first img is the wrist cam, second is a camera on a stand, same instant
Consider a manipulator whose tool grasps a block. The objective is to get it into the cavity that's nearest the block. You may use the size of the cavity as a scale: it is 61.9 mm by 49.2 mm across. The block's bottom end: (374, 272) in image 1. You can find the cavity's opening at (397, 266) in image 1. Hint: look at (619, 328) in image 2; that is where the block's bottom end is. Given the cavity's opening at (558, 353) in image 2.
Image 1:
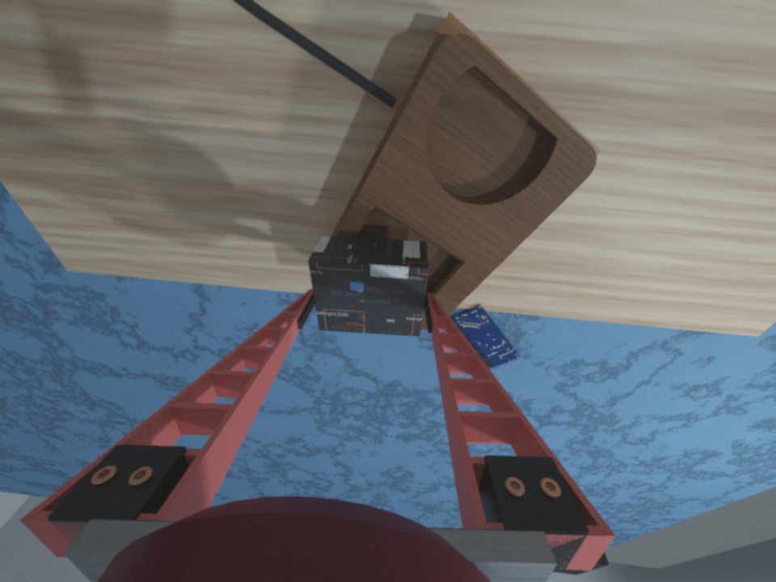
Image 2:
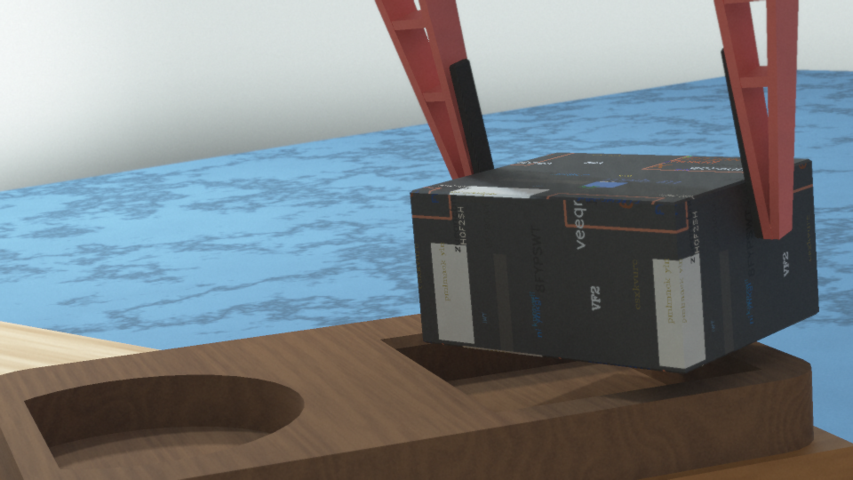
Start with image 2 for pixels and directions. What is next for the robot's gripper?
Twist the block 30° clockwise, as seen from its back end. Shift the block 12 mm to the left and 7 mm away from the viewer. Then push it straight in.

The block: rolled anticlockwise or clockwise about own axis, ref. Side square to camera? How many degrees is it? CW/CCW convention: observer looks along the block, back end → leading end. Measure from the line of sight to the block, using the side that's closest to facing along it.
Clockwise, 36°

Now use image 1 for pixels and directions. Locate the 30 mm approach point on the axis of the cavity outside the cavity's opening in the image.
(394, 295)

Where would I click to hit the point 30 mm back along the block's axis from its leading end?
(368, 302)

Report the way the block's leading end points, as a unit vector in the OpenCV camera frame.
[0.05, -0.61, 0.79]

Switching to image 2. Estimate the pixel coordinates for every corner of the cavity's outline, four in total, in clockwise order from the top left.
(391, 340), (605, 309), (747, 368), (501, 408)

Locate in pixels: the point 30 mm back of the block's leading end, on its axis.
(609, 174)

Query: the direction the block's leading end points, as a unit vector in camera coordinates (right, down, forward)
[0.09, 0.98, 0.18]

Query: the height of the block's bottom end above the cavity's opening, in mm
6 mm

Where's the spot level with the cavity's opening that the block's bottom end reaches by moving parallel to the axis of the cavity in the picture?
(621, 358)

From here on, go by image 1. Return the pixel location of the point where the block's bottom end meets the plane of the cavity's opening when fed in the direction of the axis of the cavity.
(375, 267)

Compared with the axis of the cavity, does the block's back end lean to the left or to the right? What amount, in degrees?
Right, 1°

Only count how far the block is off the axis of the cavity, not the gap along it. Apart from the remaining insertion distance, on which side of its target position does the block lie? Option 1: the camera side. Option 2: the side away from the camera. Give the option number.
2
